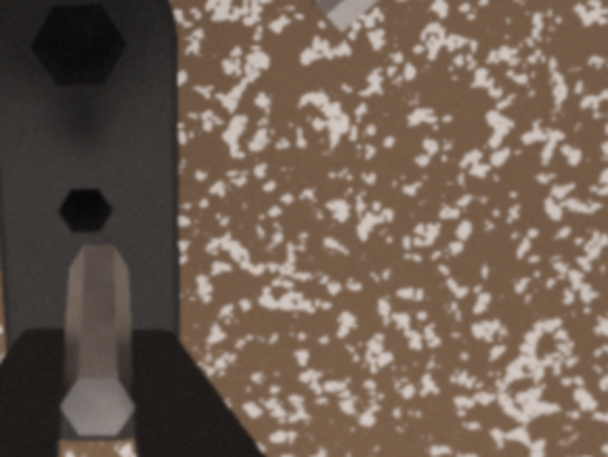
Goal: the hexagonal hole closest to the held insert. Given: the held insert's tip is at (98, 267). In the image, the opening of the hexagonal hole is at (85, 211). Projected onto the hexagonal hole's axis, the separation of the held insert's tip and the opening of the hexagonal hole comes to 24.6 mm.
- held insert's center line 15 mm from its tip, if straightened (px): (98, 337)
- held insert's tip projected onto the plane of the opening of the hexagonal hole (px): (99, 186)

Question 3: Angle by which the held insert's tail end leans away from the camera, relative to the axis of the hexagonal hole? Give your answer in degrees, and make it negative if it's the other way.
0.0
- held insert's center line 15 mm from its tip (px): (98, 337)

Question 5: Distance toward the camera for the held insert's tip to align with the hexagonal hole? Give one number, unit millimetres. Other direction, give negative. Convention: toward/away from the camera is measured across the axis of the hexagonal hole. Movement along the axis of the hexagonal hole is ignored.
-5
